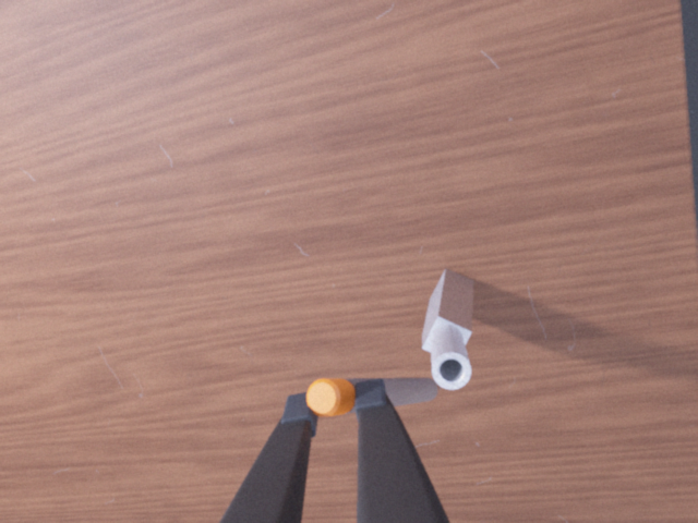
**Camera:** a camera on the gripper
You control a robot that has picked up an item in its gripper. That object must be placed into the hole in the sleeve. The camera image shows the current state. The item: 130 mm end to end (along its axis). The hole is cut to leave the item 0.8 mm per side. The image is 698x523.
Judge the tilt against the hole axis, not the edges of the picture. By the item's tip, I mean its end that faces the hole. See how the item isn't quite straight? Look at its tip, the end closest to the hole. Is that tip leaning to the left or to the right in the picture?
Right
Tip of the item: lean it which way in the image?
Left
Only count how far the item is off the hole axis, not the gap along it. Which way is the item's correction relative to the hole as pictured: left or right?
Right
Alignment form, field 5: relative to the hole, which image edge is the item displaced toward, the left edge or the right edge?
Left edge
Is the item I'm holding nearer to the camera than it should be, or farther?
It's farther than it should be.
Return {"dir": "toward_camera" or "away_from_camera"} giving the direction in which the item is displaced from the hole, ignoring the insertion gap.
{"dir": "away_from_camera"}
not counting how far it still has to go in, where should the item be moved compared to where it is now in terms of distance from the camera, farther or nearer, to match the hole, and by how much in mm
nearer, 2 mm
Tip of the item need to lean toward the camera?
Yes
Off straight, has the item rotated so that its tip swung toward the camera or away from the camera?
Away from the camera
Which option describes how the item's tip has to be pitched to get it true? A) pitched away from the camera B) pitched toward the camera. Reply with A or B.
B
